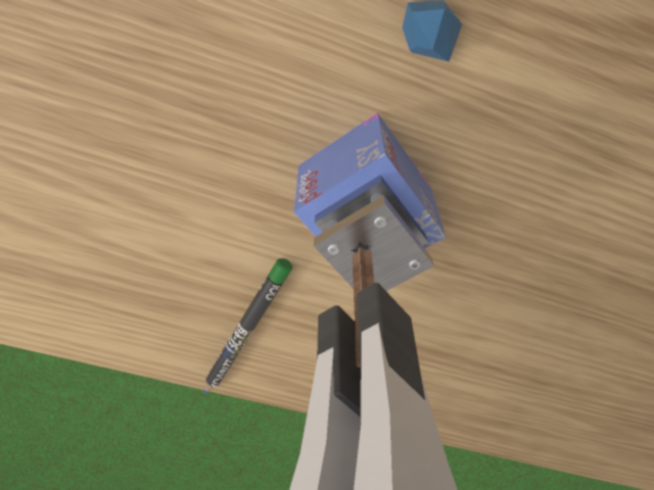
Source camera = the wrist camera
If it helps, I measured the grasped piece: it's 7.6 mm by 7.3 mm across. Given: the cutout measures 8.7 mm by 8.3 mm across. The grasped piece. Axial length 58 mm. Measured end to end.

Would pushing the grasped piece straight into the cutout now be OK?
No. Swing the grasped piece's back end 3° away from the camera, pivoting on its tip. Then push it straight in.
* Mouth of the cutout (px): (362, 250)
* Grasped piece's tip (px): (362, 254)
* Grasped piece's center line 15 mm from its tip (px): (364, 277)
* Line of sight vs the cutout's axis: 37°
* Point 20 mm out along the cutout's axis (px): (365, 284)
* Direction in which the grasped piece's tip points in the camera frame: [0.01, -0.55, 0.83]
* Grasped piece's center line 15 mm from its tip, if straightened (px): (364, 279)
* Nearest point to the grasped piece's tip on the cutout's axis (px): (362, 254)
